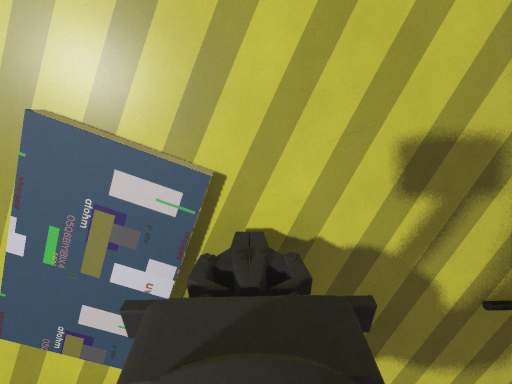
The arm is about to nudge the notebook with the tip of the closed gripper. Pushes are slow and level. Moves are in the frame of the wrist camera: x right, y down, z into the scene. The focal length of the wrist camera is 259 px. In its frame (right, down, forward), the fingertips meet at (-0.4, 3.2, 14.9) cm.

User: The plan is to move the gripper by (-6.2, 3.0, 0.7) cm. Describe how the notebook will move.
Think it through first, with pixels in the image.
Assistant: The push goes from (249, 246) to (147, 293).
In the image, it goes mostly left.
The center of mass is at (99, 257).
The push's line passes below the center of mass.
Pushing left, below the center of mass, turns it clockwise.
Answer: It slides, and turns clockwise by about 15° (seen from above).

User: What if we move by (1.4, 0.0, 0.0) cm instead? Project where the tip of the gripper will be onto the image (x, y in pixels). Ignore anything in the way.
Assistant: (273, 246)

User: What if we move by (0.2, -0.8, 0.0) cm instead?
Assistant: (252, 232)

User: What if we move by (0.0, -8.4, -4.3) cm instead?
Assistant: (246, 65)
